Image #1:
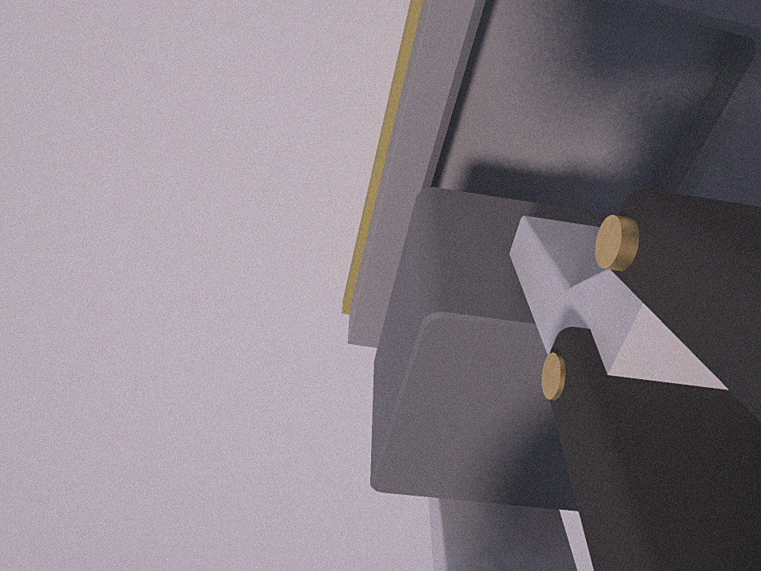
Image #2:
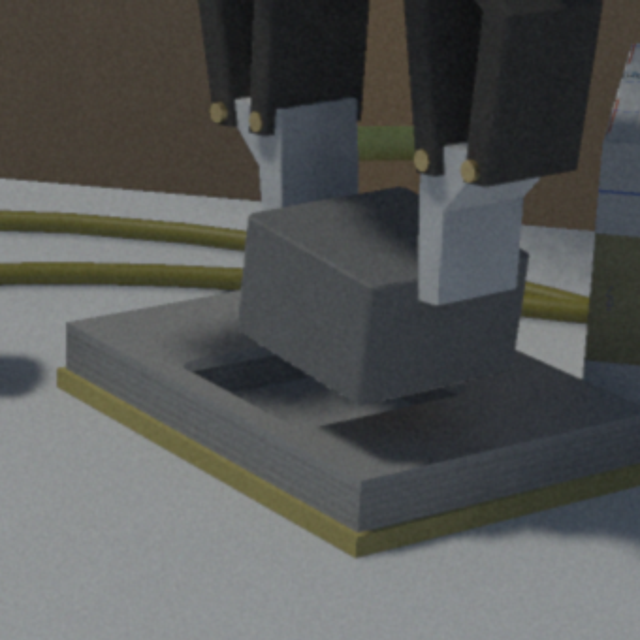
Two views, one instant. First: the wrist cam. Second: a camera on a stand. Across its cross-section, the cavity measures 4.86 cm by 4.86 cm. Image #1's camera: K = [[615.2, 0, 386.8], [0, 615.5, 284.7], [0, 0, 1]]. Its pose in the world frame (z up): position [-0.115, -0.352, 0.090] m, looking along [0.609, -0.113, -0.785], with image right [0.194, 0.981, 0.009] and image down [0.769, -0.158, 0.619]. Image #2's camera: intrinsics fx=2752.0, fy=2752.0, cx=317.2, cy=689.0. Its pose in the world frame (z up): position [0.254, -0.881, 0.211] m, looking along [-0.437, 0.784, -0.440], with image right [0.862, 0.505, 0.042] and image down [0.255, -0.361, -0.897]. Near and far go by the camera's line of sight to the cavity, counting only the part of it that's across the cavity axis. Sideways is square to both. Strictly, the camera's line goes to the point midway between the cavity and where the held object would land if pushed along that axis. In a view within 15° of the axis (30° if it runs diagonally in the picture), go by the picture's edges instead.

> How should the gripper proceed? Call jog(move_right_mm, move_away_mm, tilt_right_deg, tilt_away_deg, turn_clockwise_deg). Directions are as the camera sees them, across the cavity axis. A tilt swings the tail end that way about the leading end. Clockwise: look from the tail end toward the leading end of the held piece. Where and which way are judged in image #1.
jog(21.0, -17.2, 3, -5, 2)
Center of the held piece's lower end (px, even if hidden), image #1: (514, 304)
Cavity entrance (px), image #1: (577, 146)
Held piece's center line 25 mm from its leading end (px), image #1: (536, 414)
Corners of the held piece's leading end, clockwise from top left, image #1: (421, 186), (689, 227), (582, 390), (375, 365)
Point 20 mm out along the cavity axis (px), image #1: (608, 201)
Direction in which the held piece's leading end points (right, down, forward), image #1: [0.01, -0.69, 0.72]
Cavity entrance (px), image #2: (324, 377)
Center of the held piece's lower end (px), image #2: (374, 349)
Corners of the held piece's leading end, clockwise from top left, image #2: (236, 329), (388, 297), (514, 369), (359, 406)
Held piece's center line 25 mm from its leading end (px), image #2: (387, 249)
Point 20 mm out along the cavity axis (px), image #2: (328, 298)
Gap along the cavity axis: 16.2 mm
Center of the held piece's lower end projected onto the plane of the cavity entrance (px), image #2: (371, 415)
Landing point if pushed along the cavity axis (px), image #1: (501, 254)
